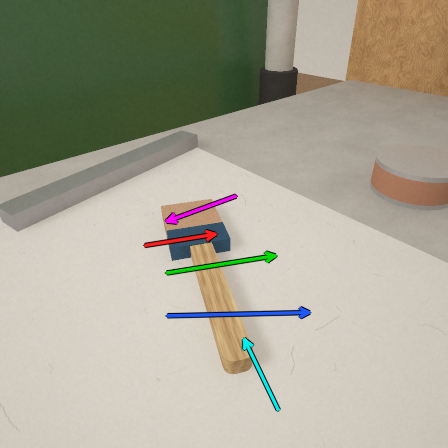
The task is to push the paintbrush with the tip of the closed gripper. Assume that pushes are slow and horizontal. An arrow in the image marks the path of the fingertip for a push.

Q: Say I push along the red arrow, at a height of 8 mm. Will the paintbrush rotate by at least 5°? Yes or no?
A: Yes
